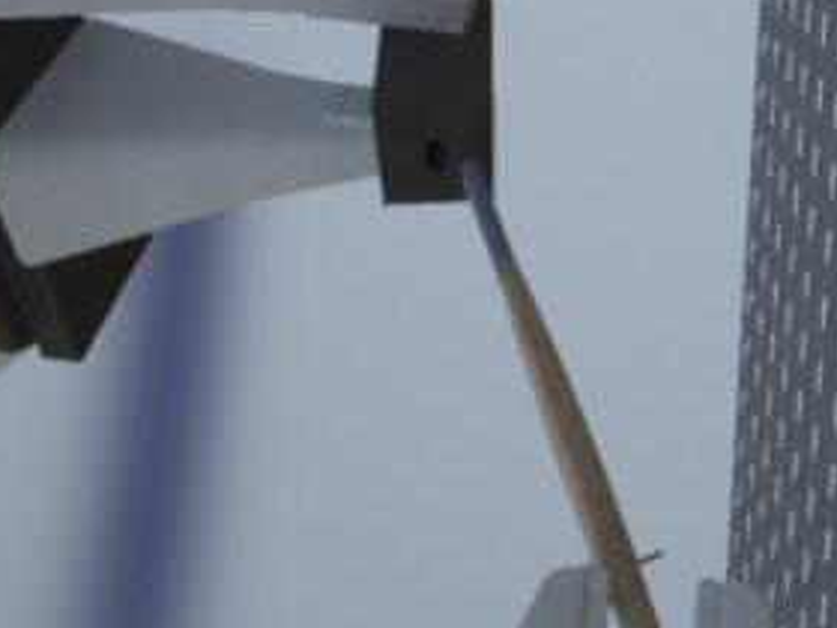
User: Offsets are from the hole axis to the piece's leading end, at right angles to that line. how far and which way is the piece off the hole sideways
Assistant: 3.4 mm right
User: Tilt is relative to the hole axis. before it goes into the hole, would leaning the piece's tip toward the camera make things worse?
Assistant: yes
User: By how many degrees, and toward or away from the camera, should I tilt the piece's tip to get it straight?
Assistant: 6 degrees, away from the camera.
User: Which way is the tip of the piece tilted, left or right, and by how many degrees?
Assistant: Left, 17 degrees
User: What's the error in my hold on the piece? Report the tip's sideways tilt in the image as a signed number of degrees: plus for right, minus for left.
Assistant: -17°
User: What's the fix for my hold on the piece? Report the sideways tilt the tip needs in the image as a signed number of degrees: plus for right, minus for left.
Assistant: 17°
